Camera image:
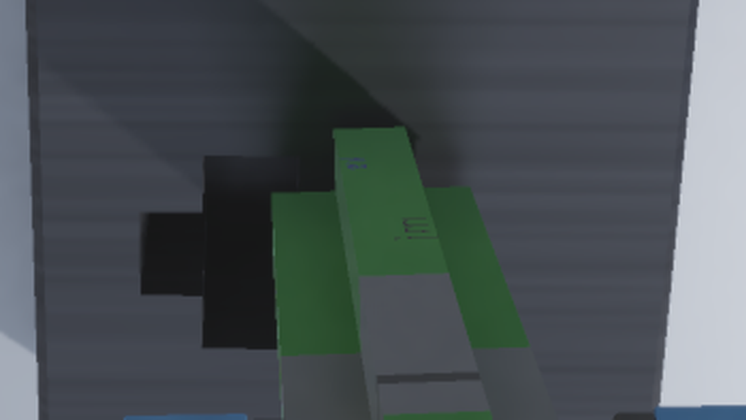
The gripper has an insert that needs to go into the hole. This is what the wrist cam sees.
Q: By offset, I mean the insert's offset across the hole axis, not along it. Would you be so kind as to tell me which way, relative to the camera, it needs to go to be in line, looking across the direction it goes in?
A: Away from the camera

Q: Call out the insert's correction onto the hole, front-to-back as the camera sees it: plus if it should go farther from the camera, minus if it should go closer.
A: +3.4 mm

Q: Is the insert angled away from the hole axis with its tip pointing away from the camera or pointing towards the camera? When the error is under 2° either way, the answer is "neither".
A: Away

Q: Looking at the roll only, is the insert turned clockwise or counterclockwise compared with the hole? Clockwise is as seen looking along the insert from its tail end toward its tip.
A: Counterclockwise

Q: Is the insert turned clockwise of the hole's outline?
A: No.

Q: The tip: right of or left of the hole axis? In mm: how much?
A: Right, 8.8 mm

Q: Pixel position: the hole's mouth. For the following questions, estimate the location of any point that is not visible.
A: [249, 254]

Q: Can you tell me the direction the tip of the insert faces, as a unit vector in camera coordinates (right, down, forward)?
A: [-0.02, -0.16, 0.99]

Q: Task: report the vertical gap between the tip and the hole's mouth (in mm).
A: 2.7 mm

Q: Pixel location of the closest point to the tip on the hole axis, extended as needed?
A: [249, 274]

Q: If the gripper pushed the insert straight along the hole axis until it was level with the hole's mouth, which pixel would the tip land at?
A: [368, 204]

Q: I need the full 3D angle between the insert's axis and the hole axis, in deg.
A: 9°
